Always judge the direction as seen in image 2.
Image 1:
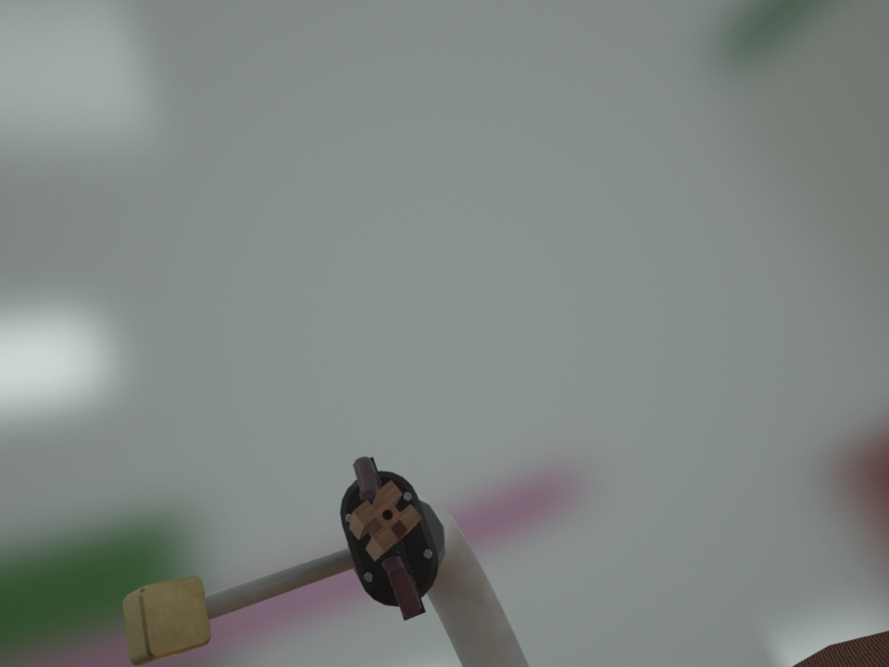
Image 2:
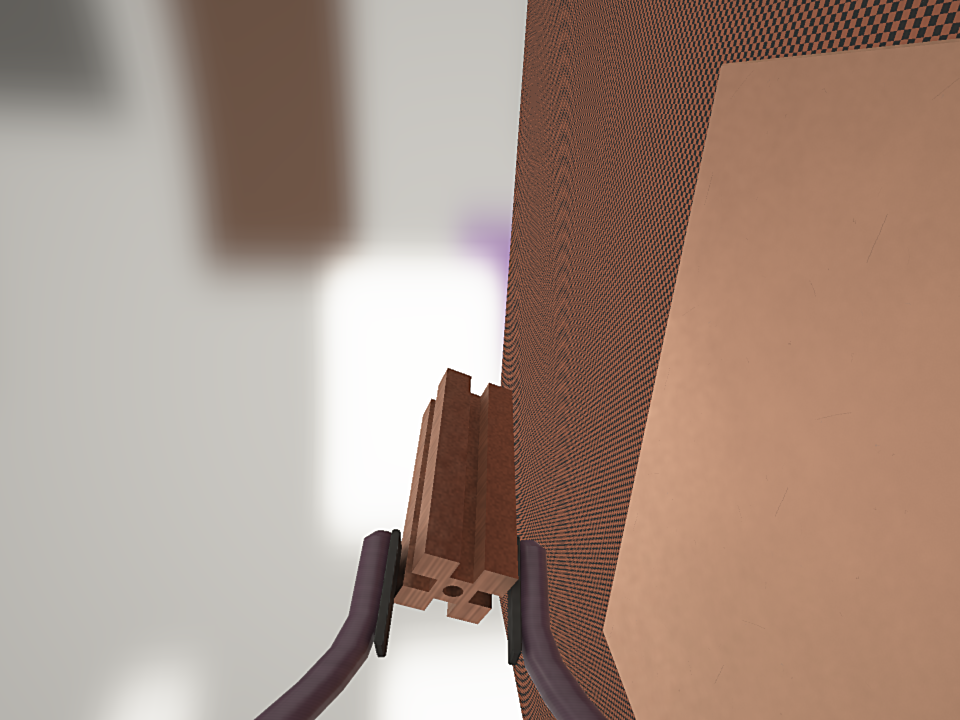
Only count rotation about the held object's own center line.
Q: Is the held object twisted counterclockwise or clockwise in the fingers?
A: clockwise
